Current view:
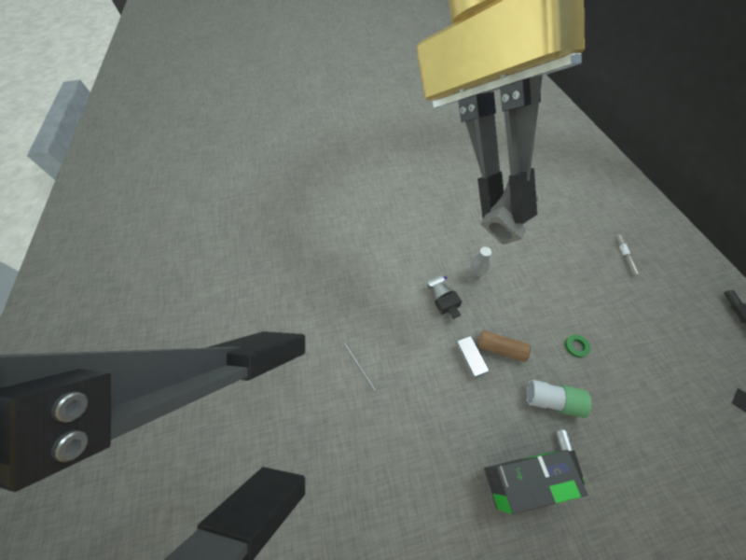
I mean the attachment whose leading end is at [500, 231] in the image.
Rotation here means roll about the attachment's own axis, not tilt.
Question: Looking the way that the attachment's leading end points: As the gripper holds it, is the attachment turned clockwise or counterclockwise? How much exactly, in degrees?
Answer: 24° clockwise
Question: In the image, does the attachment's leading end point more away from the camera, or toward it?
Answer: Toward
